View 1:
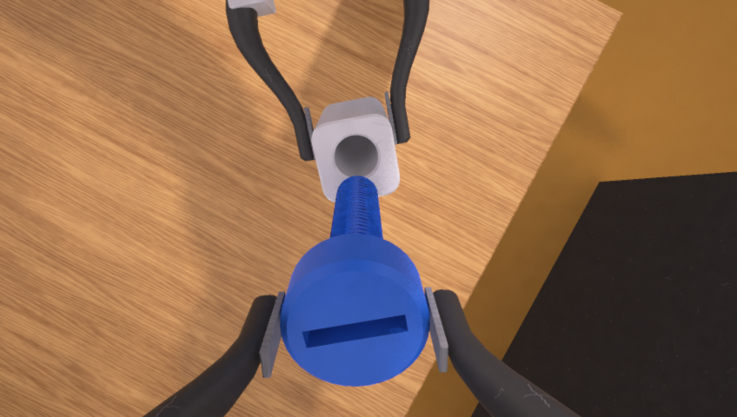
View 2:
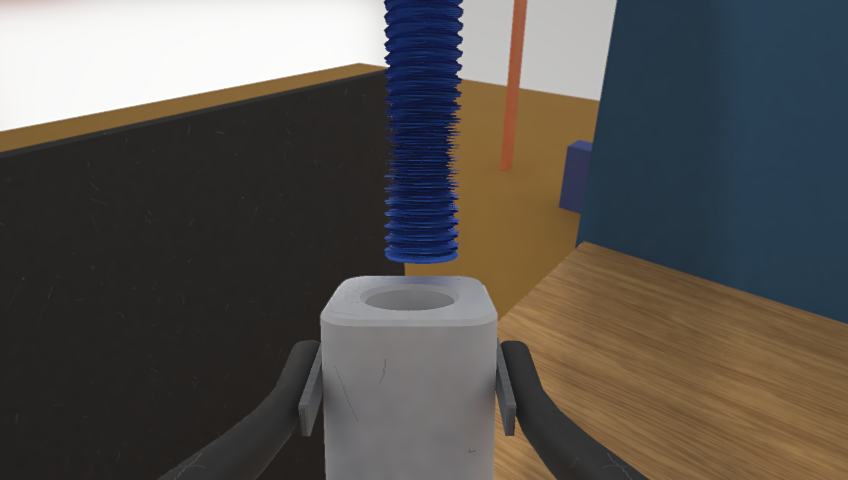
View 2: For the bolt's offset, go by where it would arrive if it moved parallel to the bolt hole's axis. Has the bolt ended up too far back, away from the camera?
Yes

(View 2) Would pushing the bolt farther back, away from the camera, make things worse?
Yes

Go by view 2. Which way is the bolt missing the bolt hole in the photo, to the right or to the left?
It's missing it to the right.

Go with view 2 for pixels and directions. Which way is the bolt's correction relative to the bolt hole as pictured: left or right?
Left

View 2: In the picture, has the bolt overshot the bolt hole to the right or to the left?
It has overshot to the right.
